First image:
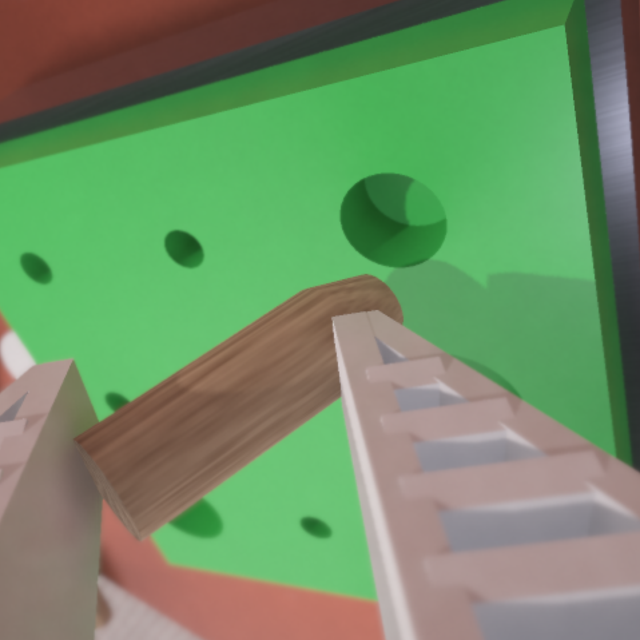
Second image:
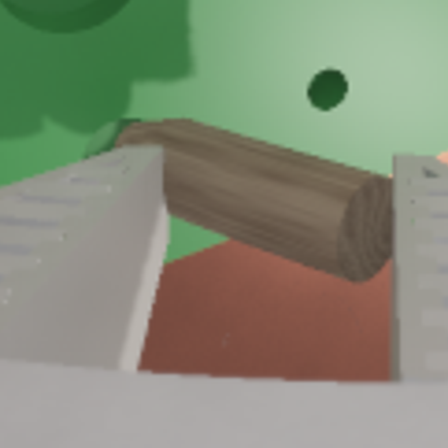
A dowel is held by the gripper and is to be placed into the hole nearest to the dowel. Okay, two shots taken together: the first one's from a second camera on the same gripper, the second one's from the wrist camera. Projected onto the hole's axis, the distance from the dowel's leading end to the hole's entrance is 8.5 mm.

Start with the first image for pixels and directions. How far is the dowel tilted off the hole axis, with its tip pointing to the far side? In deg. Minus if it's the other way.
-14

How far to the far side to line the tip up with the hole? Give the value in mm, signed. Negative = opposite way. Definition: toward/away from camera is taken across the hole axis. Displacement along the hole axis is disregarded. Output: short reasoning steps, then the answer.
The first image: tip at (377, 304), hole at (391, 222)
The second image: tip at (135, 151), hole at (127, 161)
Let g be the gap along the axis, d the offset away from the first image's camera, and s the offset to the right in the first image
s ≈ 2.7 mm
In the first image it looks 8.3 mm out along the axis: 0.57 g + 0.82 d - 0.02 s = 8.3
In the second image it looks -0.5 mm out along the axis: 0.44 g - 0.57 d - 0.69 s = -0.5
Solving: g = 8.6 mm, d = 4.2 mm
Final answer: -4.2

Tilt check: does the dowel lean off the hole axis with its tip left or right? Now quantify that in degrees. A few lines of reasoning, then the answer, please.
Tip at (377, 304)
30 mm back along its center line: (154, 457)
If it were straight, that would be at (273, 516)
The difference has a component of 138.4 px left
At about 11.02 px/mm, that's 138.4 / 11.02 = 12.6 mm
Its tail end leans asin(12.6 / 30) = 25° that way, so its tip points right
Final answer: right, 25°
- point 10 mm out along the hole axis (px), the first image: (364, 273)
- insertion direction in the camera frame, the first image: [0.43, -0.67, 0.61]
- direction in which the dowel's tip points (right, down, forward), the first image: [0.79, -0.53, 0.31]
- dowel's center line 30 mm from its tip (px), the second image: (328, 216)
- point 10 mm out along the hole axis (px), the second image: (146, 192)
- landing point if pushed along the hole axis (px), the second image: (119, 127)
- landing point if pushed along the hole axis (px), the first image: (399, 260)

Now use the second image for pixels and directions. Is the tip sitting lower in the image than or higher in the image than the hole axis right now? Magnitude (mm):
higher, 5.0 mm

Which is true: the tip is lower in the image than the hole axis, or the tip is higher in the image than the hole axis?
higher

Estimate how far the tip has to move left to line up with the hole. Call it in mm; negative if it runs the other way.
-0.6

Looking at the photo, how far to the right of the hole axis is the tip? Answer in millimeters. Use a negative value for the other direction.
-0.6
